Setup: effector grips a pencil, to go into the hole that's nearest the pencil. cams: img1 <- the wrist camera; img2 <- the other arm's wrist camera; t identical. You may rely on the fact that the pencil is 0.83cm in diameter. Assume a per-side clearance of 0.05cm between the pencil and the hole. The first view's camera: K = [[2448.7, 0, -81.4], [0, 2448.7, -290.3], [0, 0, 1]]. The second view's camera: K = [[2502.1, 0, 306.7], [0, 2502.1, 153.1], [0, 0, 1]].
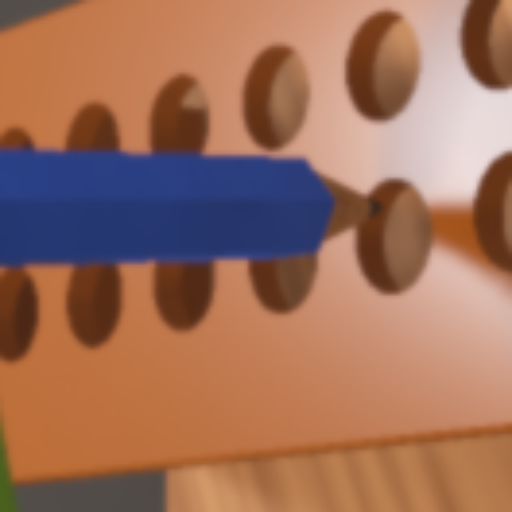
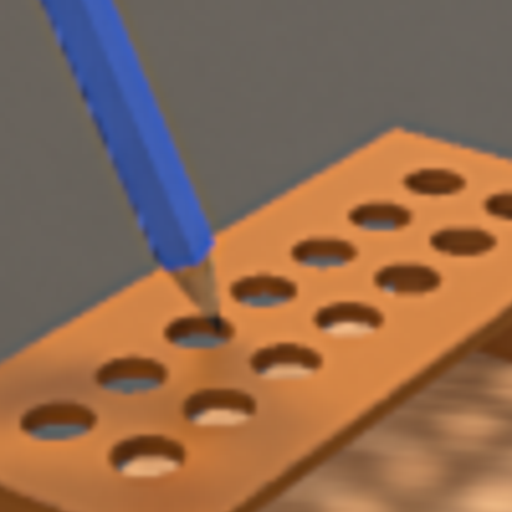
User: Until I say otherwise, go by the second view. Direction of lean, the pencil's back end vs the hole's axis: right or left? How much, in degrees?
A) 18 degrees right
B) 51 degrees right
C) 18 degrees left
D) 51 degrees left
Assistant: C
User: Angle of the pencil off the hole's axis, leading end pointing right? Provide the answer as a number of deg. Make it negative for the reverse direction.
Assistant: +18
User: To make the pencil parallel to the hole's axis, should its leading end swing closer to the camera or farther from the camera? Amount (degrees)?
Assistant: 9 degrees closer
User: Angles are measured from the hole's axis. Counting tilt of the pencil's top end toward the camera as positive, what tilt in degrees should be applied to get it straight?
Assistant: -9°
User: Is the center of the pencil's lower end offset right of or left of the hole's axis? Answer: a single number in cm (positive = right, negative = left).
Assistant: +0.26
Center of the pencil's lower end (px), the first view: (378, 207)
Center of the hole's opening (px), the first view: (392, 236)
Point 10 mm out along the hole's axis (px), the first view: (296, 224)
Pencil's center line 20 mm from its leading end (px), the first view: (245, 208)
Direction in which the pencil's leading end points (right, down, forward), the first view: [0.64, 0.15, 0.75]
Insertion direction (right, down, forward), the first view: [0.85, 0.20, 0.48]
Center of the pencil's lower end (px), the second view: (219, 330)
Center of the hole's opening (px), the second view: (199, 331)
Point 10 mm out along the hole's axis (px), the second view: (197, 262)
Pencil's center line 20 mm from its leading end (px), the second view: (168, 212)
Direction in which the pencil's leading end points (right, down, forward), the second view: [0.30, 0.78, 0.54]
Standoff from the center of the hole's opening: 0.03 cm
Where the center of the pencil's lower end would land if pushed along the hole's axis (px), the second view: (219, 332)
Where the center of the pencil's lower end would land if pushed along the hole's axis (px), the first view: (381, 208)
